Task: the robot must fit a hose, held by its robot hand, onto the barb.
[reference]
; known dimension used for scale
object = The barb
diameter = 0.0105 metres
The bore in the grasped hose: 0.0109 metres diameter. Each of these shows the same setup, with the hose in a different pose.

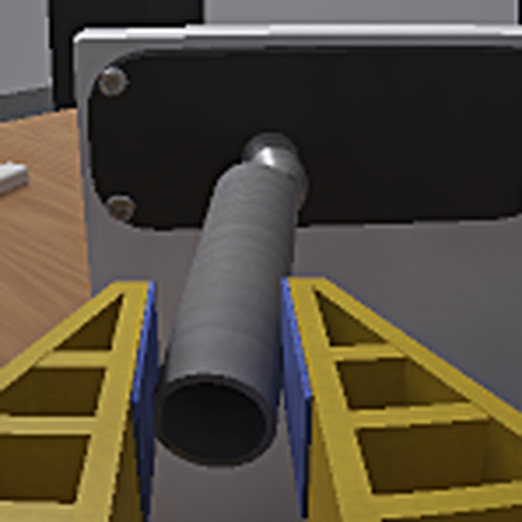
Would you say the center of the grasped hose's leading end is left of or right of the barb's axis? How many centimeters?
Left, 0.36 cm
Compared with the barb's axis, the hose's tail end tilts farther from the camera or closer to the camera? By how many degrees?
Farther, 6°
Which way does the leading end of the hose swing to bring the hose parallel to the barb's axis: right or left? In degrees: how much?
Left, 9°
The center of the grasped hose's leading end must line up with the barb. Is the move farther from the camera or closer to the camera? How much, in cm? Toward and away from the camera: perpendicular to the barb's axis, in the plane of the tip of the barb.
Farther, 0.21 cm
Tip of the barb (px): (279, 196)
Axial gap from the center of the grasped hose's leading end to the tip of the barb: 0.56 cm

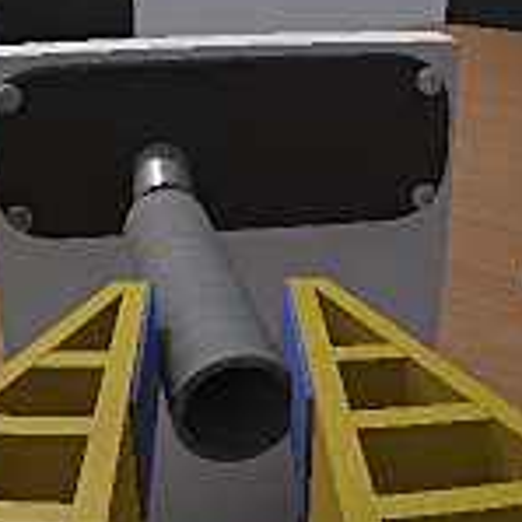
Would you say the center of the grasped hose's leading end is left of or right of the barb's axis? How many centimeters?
Left, 0.01 cm
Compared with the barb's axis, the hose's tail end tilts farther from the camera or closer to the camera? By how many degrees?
Farther, 1°
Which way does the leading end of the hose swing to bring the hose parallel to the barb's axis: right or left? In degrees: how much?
Right, 6°
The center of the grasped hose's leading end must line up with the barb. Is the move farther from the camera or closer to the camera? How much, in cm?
Farther, 0.01 cm
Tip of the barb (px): (164, 206)
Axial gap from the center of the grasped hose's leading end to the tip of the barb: 1.08 cm

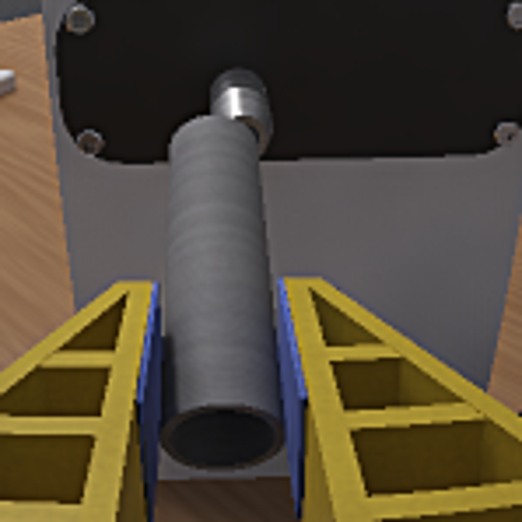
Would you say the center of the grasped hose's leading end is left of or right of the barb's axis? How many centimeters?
Left, 0.46 cm
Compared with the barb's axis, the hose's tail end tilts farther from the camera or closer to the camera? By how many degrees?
Farther, 13°
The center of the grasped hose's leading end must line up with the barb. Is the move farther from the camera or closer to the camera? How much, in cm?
Farther, 0.27 cm
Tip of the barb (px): (243, 138)
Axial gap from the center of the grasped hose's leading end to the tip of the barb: 1.00 cm

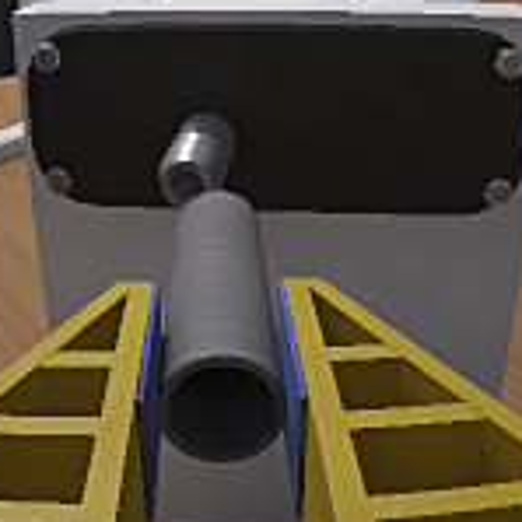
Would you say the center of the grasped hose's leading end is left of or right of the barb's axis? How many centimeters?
Right, 0.69 cm
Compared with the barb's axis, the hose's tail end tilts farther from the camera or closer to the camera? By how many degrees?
Closer, 7°
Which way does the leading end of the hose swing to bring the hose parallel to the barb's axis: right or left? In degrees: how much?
Right, 6°
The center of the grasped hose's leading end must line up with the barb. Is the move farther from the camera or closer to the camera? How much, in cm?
Closer, 0.48 cm
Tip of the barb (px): (186, 185)
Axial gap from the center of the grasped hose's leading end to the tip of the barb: 0.12 cm

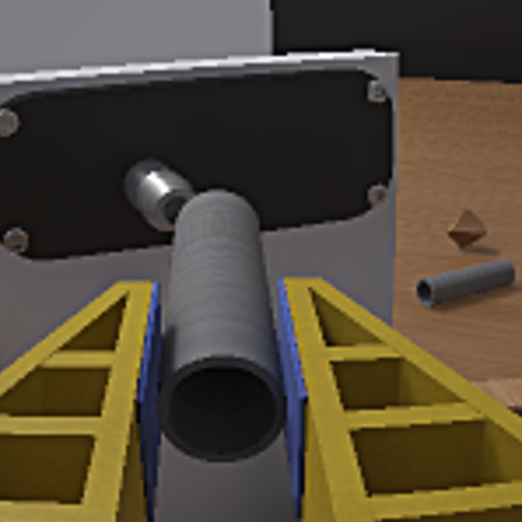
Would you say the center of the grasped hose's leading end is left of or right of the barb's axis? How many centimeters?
Right, 0.04 cm
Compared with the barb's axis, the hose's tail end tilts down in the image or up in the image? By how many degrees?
Down, 4°
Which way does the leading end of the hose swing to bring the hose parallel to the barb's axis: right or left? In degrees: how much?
Left, 18°
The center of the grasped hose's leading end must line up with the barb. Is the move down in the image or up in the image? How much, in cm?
Down, 0.24 cm
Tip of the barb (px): (177, 210)
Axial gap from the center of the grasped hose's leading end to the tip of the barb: 2.13 cm

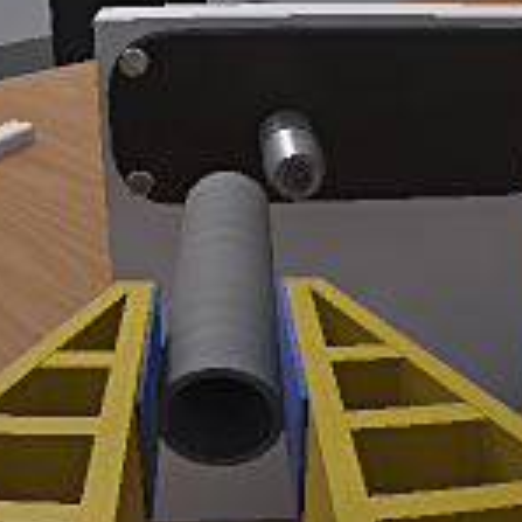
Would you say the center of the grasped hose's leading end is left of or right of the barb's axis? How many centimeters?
Left, 1.20 cm
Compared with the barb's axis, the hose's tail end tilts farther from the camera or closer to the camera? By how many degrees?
Farther, 1°
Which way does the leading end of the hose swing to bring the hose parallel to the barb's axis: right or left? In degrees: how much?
Left, 2°
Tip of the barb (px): (297, 176)
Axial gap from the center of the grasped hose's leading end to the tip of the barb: 1.00 cm

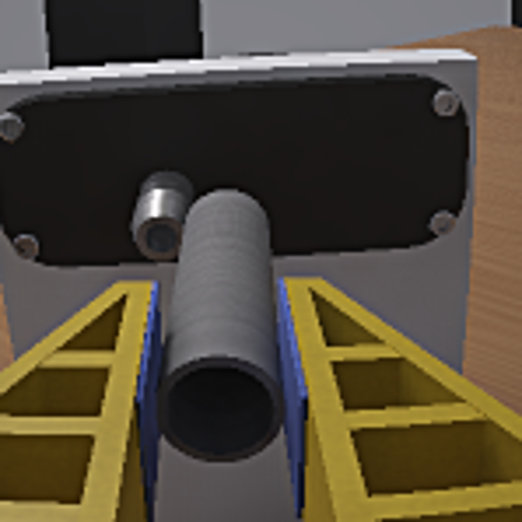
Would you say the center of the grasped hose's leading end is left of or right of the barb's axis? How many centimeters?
Right, 1.04 cm
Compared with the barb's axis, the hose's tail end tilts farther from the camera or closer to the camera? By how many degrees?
0°
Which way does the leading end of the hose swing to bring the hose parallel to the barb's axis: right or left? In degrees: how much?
Left, 2°
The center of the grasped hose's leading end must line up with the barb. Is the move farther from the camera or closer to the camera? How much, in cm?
Farther, 0.43 cm
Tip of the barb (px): (161, 238)
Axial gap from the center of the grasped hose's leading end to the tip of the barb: 0.54 cm

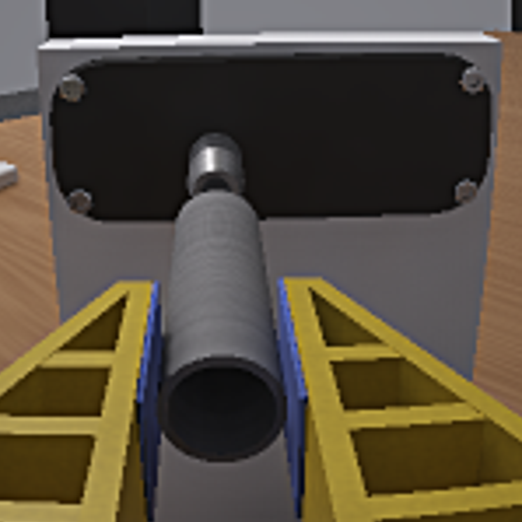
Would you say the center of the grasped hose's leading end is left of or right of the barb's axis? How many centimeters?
0.00 cm
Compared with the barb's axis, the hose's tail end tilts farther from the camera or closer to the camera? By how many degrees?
0°
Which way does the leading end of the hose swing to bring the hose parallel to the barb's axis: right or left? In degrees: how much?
0°
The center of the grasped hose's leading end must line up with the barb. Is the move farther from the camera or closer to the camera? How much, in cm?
0.00 cm
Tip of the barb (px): (216, 191)
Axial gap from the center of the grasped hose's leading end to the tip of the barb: 1.90 cm
